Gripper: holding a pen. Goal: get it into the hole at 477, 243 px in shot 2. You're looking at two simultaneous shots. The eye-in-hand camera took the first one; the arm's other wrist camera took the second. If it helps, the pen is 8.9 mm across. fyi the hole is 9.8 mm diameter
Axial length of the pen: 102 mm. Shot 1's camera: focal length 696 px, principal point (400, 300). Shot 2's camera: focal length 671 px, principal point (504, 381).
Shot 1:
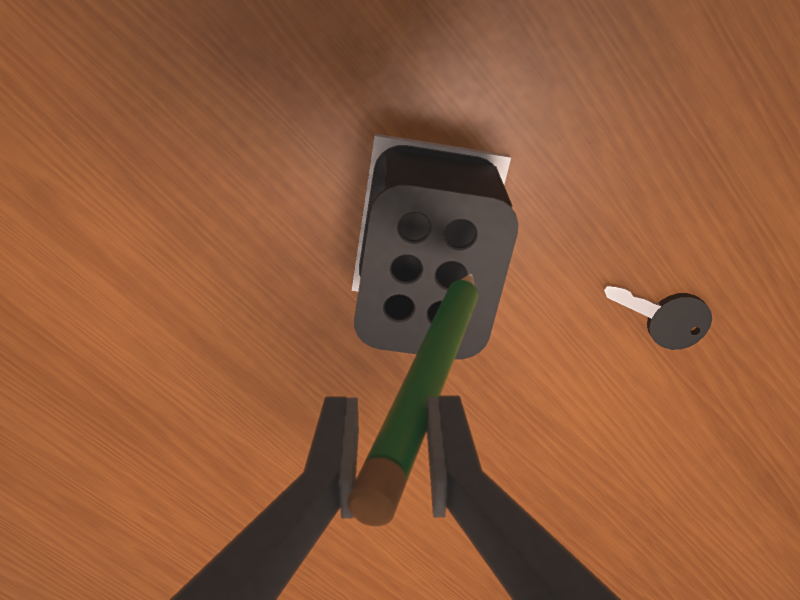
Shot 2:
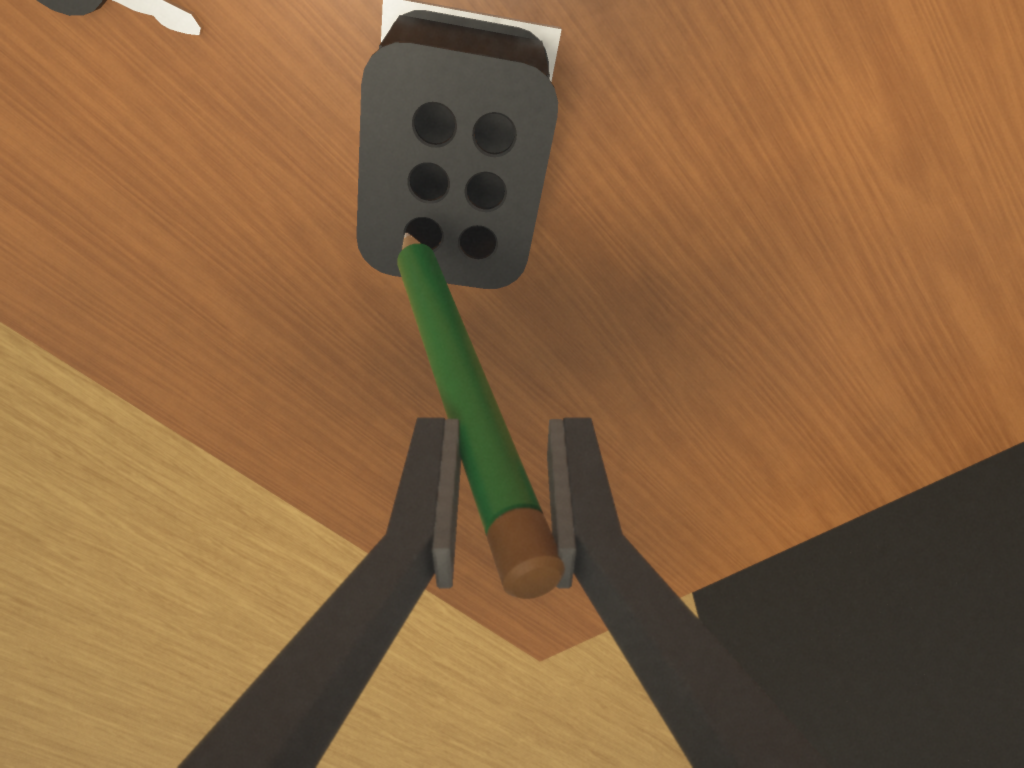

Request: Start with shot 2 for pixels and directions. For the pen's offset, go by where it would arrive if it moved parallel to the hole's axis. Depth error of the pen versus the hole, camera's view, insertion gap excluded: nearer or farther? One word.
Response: nearer
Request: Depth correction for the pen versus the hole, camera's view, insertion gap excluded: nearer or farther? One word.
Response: farther
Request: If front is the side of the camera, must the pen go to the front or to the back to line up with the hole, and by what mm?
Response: To the back, 6.0 mm.
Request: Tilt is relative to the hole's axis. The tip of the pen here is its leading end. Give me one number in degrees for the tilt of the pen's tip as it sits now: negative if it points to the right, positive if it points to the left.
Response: +16°
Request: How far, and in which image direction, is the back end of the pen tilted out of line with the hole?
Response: 16° to the right
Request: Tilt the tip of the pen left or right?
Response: Right
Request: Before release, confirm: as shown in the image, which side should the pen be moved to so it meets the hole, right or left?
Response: Right
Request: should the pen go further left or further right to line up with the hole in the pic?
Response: further right
